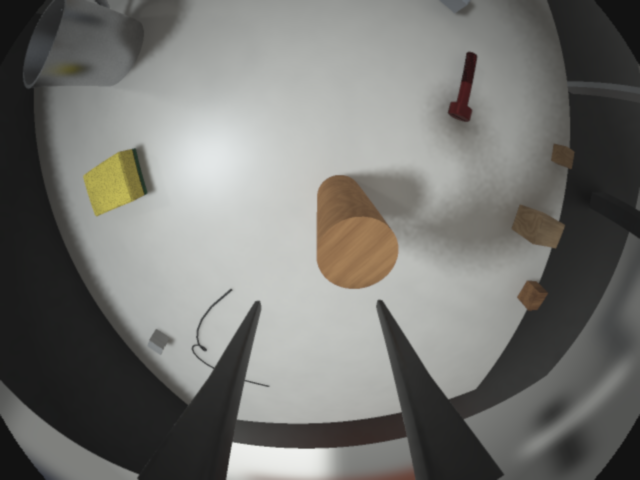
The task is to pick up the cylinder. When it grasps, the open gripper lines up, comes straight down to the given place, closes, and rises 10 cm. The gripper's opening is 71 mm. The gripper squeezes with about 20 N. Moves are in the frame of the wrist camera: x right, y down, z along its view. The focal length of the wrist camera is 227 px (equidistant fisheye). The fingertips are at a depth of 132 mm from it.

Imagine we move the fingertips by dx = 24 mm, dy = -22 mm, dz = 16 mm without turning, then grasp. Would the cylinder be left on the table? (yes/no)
yes
